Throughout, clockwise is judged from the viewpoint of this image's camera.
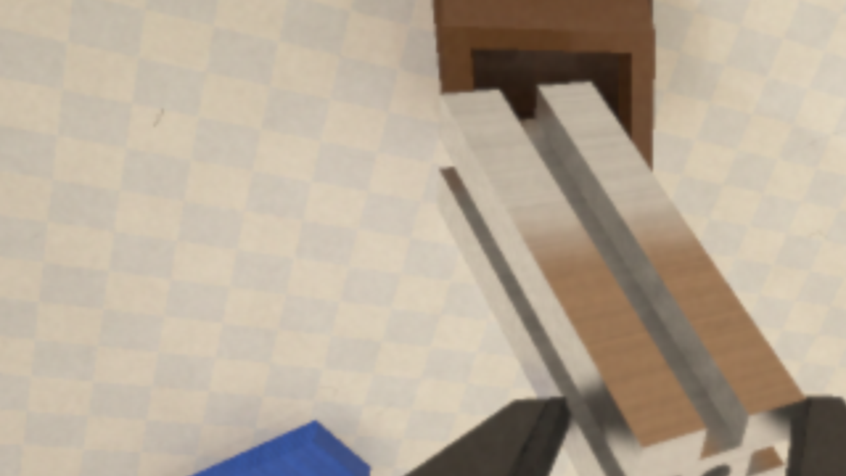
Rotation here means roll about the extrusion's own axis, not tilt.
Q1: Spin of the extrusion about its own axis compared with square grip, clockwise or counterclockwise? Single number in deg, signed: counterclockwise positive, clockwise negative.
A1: -17
